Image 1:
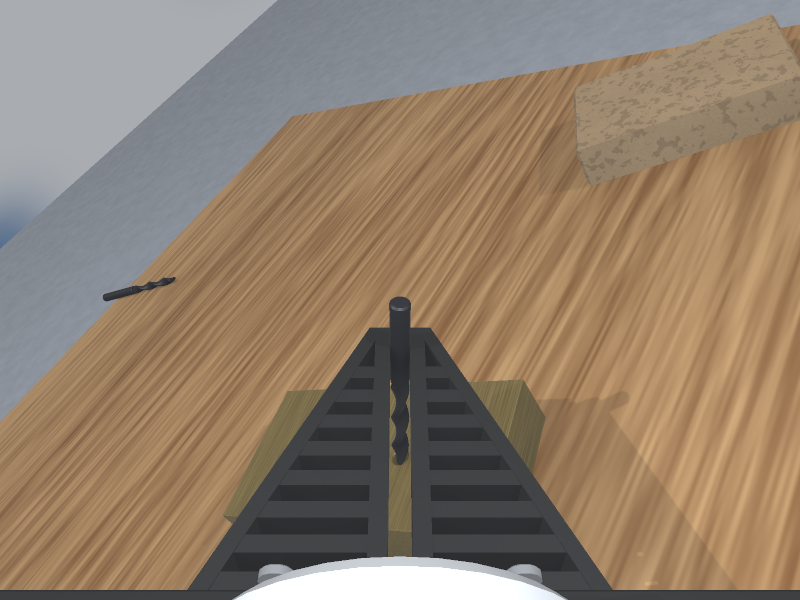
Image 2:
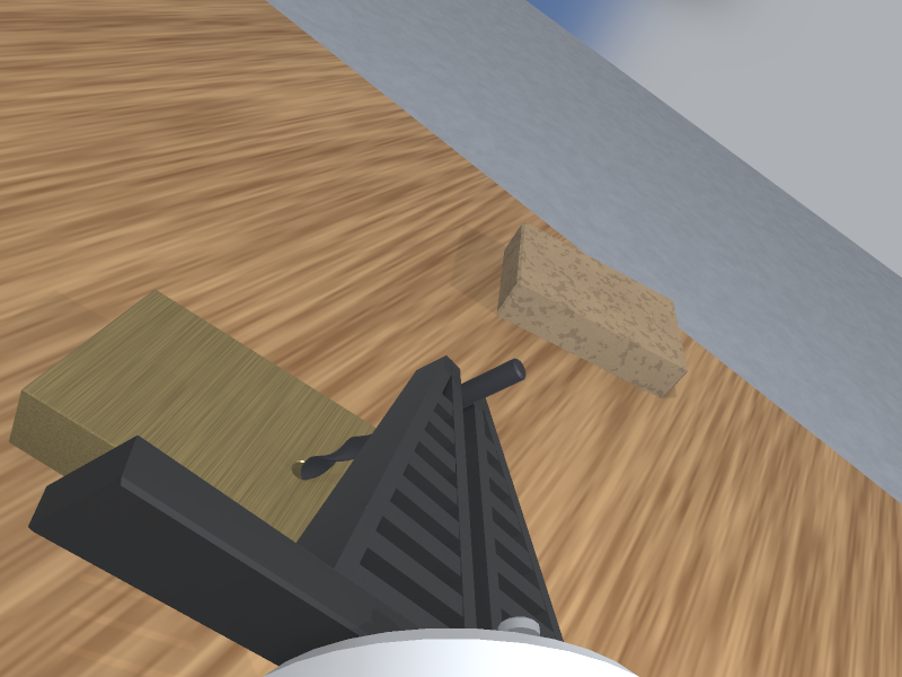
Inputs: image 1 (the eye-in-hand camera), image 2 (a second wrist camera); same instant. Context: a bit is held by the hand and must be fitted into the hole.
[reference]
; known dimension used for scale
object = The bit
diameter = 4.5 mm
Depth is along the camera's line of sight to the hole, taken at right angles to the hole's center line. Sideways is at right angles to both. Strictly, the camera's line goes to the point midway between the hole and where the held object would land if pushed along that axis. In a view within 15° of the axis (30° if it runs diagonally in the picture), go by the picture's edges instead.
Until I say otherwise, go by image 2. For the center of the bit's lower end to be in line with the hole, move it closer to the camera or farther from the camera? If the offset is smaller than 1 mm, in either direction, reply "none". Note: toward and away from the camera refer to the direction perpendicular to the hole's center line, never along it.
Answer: none
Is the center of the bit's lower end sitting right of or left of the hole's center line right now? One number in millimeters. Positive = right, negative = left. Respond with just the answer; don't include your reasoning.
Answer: 0.4
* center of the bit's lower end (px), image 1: (399, 457)
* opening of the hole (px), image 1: (400, 456)
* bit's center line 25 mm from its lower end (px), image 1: (399, 395)
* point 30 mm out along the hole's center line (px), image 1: (341, 385)
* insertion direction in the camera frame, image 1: [0.46, 0.69, 0.56]
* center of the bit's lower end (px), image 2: (304, 471)
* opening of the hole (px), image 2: (302, 470)
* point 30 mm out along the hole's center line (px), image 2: (357, 379)
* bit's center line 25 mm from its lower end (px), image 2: (396, 427)
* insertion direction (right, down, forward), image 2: [-0.46, 0.69, 0.56]
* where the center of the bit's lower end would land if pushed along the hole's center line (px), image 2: (303, 473)
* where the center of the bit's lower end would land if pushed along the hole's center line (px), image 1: (401, 459)
